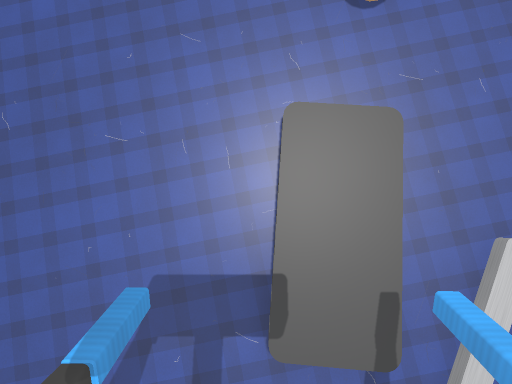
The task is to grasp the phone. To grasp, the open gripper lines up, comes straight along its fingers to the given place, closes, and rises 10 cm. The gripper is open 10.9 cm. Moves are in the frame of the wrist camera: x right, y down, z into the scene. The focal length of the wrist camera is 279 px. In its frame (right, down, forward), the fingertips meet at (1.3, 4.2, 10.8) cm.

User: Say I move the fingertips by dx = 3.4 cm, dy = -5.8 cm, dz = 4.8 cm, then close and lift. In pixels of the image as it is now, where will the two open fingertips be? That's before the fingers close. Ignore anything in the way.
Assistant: (242, 163) and (438, 163)

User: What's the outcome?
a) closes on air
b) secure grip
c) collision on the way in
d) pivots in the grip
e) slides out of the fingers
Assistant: b

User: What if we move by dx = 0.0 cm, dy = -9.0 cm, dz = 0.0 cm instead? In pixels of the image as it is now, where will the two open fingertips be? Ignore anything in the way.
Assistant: (150, 67) and (433, 64)

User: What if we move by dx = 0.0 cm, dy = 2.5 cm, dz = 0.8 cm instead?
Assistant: (157, 351) and (421, 356)

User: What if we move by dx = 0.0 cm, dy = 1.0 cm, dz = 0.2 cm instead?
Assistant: (151, 321) and (427, 326)

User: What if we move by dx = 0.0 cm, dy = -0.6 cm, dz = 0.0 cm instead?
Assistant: (150, 282) and (433, 285)
